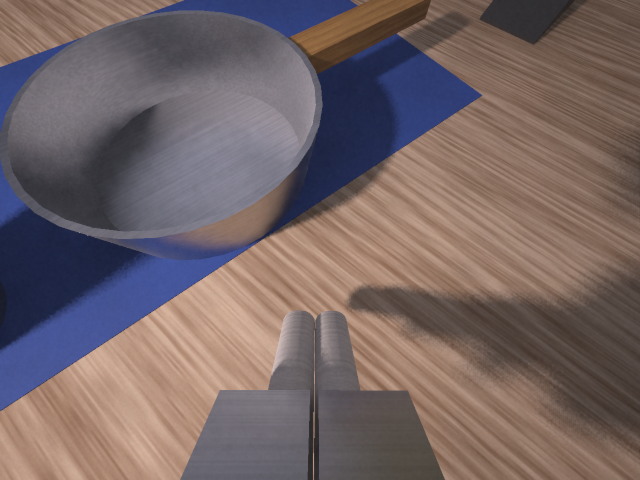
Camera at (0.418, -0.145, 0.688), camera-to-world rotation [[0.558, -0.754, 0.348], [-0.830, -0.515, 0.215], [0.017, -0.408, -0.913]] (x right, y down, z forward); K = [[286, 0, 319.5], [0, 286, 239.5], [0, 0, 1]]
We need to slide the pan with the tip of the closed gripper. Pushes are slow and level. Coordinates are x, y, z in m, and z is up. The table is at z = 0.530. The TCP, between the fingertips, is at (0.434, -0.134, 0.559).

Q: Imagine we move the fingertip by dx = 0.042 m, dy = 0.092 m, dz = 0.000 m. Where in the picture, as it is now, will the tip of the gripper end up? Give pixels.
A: (221, 161)

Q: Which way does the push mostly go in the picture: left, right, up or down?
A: up

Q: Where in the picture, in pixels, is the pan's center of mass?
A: (204, 139)

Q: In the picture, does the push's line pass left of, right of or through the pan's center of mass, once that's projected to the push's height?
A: Through it

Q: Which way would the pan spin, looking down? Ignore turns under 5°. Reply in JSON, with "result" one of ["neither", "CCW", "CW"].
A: {"result": "neither"}
